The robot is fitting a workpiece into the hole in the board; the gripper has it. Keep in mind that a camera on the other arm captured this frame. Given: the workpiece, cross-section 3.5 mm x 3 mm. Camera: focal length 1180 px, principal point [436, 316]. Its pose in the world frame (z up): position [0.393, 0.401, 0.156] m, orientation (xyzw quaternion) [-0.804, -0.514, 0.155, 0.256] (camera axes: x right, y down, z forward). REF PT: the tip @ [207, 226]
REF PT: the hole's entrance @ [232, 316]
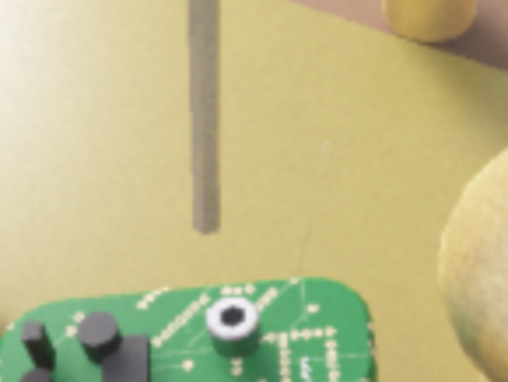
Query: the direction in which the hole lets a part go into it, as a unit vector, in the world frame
[0.00, 0.00, -1.00]
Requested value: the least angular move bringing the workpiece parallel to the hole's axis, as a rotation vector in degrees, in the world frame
[9, 3, 0]
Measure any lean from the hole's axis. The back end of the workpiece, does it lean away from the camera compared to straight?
Yes
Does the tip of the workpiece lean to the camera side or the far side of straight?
It leans to the camera side, by 4°.
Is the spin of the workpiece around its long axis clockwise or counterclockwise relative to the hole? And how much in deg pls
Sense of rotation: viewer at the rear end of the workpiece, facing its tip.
Hard to tell from this view: somewhere between 35 degrees clockwise and 4 degrees counterclockwise. A closer look or another angle would help.
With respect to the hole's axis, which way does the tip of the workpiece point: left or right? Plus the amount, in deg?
8 degrees left
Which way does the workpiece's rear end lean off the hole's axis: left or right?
right
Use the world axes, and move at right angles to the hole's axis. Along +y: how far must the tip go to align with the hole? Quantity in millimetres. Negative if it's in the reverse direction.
0.5
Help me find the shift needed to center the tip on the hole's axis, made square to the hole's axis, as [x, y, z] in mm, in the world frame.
[0.2, 0.5, 0.0]
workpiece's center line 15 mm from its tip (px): [205, 130]
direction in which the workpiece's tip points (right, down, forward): [-0.13, 0.66, 0.74]
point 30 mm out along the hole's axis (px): [197, 164]
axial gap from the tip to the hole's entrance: 19.0 mm
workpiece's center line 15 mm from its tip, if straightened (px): [187, 140]
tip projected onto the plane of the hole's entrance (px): [228, 316]
